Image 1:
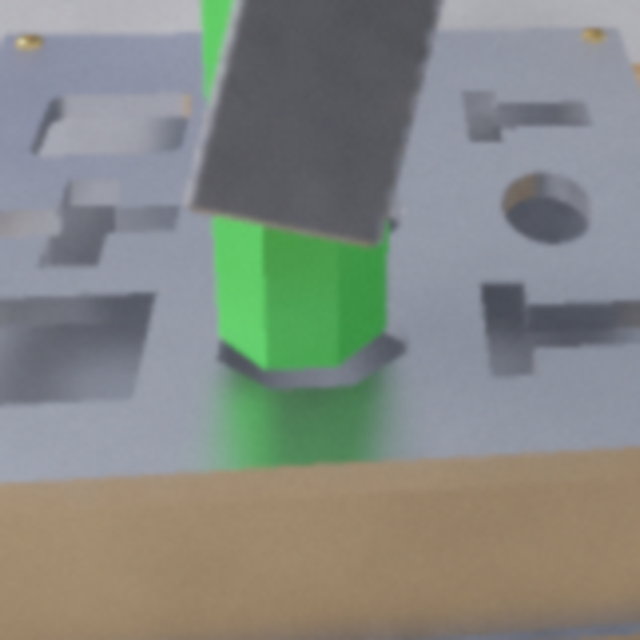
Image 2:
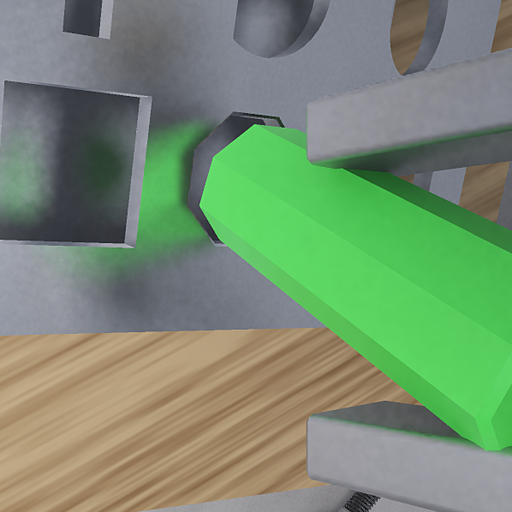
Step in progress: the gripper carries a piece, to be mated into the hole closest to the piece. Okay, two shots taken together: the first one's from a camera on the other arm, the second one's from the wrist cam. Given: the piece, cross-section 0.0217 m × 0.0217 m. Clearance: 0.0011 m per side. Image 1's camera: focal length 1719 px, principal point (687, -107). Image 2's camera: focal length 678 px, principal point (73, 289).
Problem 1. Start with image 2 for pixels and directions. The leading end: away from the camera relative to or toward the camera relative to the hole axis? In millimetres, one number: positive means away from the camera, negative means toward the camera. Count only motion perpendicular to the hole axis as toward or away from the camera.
-1.2

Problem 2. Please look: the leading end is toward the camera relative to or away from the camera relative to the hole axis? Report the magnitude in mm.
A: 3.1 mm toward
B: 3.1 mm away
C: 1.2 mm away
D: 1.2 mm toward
D

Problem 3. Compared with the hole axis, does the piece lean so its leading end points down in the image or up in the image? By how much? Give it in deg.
up, 15°

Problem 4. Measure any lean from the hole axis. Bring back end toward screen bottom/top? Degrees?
Toward screen top, 15°

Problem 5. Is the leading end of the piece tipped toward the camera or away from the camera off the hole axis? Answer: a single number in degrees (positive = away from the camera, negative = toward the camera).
-1
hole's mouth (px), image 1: (314, 335)
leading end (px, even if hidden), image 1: (305, 312)
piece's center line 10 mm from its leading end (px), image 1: (304, 258)
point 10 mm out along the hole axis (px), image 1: (314, 270)
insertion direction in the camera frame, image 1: [-0.06, 0.95, 0.29]
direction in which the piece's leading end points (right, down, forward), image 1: [-0.10, 0.84, 0.53]
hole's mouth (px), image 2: (246, 182)
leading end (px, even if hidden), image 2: (253, 183)
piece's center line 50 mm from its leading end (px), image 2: (479, 326)
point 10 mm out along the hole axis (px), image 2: (281, 187)
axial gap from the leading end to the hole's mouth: 3.7 mm
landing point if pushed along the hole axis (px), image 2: (241, 181)
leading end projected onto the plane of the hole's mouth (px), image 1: (305, 336)
